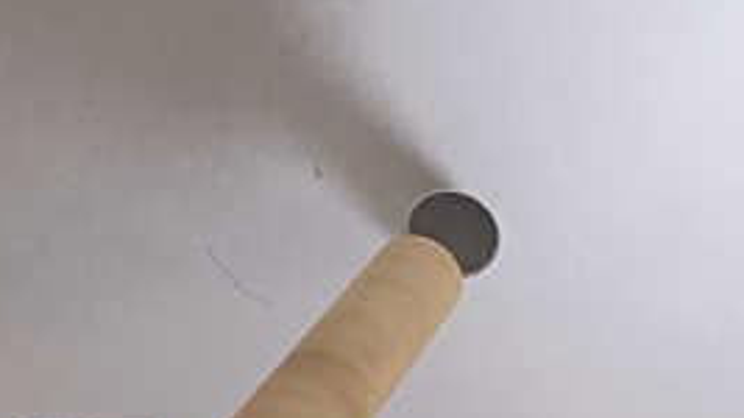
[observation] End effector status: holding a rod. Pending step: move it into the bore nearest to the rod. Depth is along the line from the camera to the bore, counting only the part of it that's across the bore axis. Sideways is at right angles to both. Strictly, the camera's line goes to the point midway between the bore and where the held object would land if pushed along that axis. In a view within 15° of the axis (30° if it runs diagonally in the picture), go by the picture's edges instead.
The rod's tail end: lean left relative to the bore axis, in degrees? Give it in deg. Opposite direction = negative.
8
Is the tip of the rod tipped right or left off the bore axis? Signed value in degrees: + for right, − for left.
8
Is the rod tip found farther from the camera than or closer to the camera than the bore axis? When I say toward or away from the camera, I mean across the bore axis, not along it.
farther
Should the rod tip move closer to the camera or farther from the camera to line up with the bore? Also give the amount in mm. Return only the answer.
1 mm closer
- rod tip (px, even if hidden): (421, 274)
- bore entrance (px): (451, 235)
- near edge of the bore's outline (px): (465, 196)
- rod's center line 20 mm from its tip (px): (359, 351)
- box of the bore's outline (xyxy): [406, 193, 496, 276]
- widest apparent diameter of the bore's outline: 92 px
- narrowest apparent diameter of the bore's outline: 81 px
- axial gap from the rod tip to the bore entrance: 11 mm
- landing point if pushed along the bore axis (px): (434, 235)
